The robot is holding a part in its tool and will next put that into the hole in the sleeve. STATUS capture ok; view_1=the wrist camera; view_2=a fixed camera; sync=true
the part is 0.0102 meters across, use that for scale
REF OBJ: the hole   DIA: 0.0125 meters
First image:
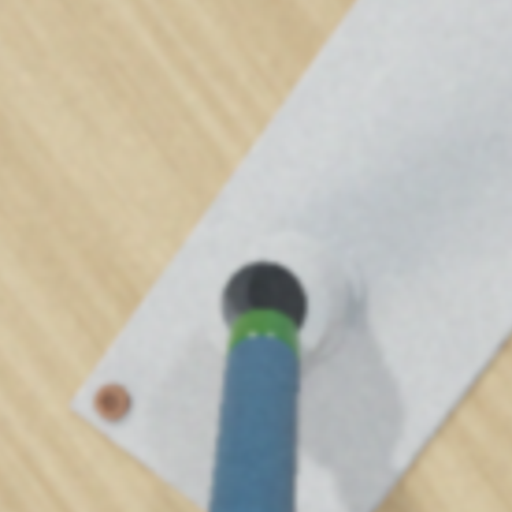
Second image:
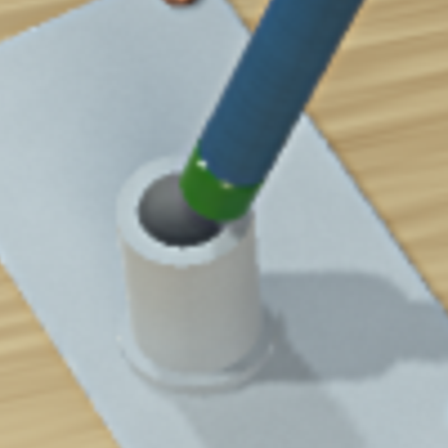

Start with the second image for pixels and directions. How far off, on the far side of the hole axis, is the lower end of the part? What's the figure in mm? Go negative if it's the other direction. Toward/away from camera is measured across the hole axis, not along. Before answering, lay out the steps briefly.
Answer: Leading end at (214, 193), hole at (184, 209)
Gap along the axis ≈ 4.7 mm
Pushed straight in, it lands at (216, 215)
Its miss has a component of 9.4 px closer to the camera
Scale that way ≈ 6.1 px/mm
Offset = 9.4 / 6.1 = 1.5 mm
Answer: -1.5
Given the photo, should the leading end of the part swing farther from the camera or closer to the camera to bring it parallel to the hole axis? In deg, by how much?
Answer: closer, 4°
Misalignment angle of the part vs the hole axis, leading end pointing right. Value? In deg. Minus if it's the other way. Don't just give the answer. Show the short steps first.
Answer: Leading end at (214, 193)
30 mm back along its center line: (286, 57)
If it were straight, that would be at (199, 42)
The difference has a component of 85.1 px right
At about 8.03 px/mm, that's 85.1 / 8.03 = 10.6 mm
Its back end leans asin(10.6 / 30) = 21° that way, so its leading end points left
Answer: -21
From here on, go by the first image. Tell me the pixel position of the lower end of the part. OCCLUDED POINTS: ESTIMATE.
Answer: (264, 339)
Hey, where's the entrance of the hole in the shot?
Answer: (264, 305)
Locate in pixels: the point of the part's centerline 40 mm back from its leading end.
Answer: (253, 490)
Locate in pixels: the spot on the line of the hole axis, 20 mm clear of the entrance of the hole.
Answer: (239, 318)
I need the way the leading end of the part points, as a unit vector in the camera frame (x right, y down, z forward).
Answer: [0.00, -0.49, 0.87]
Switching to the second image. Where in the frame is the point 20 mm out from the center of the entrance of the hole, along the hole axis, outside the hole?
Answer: (174, 112)
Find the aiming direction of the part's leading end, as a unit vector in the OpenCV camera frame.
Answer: [-0.33, 0.40, 0.86]
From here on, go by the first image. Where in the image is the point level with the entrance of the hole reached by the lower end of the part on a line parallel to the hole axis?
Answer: (269, 336)
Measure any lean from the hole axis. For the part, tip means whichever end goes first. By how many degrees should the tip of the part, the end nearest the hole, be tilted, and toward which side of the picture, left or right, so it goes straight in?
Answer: 7° to the right
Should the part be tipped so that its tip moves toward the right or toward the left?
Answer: Its tip should move toward the right.
